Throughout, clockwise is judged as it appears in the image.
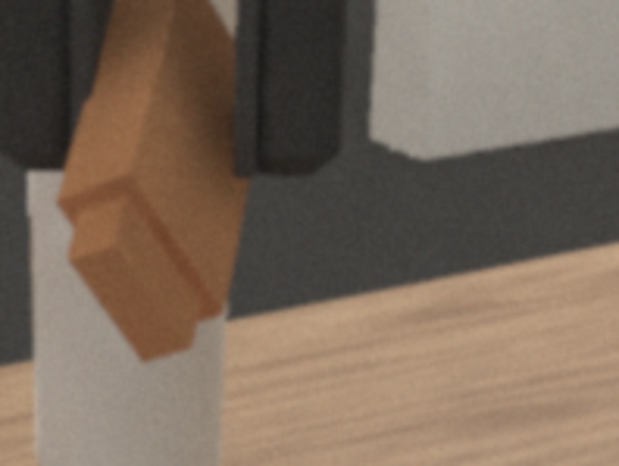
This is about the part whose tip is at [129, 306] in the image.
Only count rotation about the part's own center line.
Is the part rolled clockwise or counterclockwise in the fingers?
counterclockwise

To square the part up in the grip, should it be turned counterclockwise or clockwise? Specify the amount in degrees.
26° clockwise
